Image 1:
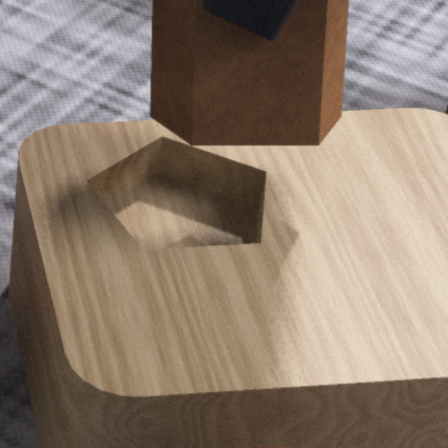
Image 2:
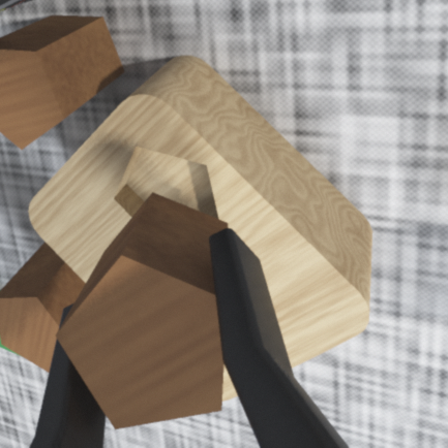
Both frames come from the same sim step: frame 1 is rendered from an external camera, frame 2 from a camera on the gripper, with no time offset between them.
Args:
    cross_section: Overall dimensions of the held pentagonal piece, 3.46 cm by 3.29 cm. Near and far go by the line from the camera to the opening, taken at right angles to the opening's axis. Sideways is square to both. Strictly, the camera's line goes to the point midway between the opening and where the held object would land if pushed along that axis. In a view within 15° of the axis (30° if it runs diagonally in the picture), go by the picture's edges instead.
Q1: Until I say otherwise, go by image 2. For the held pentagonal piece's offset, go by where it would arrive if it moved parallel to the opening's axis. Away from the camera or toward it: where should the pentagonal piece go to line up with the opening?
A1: Toward it
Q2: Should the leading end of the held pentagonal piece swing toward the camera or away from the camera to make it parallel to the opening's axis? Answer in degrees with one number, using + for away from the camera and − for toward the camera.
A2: -21
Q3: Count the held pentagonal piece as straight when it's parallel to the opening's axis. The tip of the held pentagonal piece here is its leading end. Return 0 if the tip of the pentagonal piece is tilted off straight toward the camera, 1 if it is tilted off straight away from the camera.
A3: 1
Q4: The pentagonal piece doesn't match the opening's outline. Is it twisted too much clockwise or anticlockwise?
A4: clockwise
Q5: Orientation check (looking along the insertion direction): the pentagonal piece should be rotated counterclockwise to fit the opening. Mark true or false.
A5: True
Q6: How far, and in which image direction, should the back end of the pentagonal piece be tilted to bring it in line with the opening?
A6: 5° to the left
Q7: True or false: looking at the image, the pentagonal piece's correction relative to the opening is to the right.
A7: False
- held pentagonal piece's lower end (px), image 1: x=247, y=124
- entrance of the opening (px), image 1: x=183, y=194
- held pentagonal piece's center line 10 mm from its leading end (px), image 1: x=250, y=69
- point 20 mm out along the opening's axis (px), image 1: x=198, y=106
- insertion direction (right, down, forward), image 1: [-0.02, 0.74, 0.67]
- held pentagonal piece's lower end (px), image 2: x=170, y=257
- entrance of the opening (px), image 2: x=167, y=199
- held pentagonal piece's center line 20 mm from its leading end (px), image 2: x=161, y=293
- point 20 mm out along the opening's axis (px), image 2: x=139, y=240
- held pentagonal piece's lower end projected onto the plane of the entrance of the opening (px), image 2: x=189, y=222
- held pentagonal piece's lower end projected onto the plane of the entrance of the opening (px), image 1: x=234, y=193
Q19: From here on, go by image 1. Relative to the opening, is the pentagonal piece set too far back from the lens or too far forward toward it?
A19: Too far back from the lens, 3.0 mm.
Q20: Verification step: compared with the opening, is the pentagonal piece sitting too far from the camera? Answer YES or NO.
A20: YES
